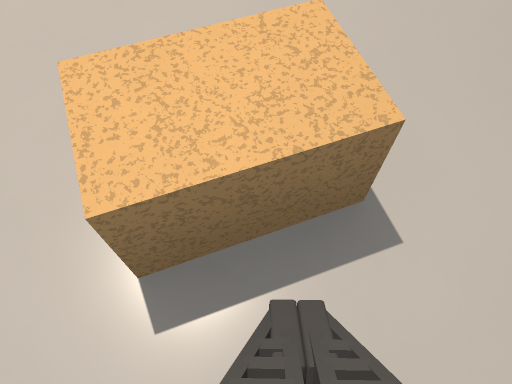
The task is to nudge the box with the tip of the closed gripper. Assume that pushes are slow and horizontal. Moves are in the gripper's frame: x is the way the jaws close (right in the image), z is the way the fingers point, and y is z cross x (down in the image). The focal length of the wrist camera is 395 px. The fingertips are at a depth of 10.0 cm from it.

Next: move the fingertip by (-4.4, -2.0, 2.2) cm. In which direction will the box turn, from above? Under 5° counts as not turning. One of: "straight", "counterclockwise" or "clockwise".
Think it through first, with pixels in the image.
The push goes from (295, 315) to (138, 207).
In the image, it goes mostly left.
The center of mass is at (228, 139). Projected to the push's height, it's at (229, 153).
The push's line passes below the center of mass.
Pushing left, below the center of mass, turns it clockwise.
Answer: clockwise

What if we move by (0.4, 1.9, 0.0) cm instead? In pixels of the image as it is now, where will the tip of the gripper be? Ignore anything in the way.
(309, 375)
